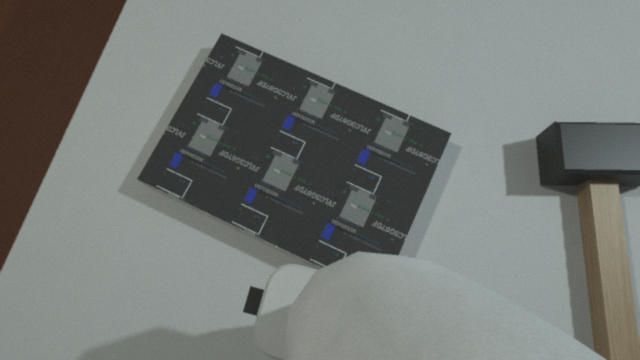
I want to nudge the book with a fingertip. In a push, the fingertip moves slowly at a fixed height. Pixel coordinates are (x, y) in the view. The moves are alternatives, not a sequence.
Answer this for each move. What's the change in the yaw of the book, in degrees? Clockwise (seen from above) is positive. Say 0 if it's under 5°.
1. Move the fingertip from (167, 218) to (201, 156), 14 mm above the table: 19
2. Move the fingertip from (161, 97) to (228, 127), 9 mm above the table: 0
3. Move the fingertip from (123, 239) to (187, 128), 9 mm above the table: 25
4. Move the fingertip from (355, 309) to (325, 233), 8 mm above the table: -12
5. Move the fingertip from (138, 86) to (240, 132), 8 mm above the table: 0
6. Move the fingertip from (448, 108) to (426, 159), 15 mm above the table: 14
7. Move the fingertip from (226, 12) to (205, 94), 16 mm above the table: -22
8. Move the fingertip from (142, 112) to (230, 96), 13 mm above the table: 13
